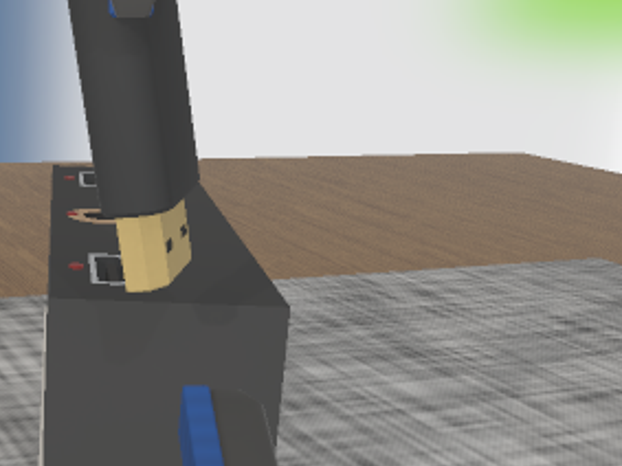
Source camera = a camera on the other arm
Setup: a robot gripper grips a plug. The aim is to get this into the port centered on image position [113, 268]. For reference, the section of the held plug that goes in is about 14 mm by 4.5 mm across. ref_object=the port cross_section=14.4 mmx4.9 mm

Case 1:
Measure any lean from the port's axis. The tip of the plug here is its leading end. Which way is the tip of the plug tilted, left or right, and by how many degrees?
Right, 11.5 degrees
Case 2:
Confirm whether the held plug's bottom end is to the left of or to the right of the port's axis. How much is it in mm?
right, 6 mm
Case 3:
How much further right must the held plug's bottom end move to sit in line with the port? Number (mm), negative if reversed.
-6
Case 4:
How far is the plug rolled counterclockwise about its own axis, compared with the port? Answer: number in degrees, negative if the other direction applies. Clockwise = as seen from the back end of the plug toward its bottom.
-21.9
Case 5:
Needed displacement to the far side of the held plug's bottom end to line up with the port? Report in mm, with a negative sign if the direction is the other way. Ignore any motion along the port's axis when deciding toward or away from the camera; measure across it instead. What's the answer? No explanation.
+24
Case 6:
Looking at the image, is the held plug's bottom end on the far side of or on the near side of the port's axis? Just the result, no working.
near side
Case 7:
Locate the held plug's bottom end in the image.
(163, 273)
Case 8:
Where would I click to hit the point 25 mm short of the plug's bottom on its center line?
(132, 61)
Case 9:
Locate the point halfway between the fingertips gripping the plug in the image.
(125, 14)
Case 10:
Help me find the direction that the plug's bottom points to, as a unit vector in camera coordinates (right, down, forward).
[0.16, 0.95, 0.26]
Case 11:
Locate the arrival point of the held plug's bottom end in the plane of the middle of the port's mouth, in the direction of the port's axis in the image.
(159, 323)
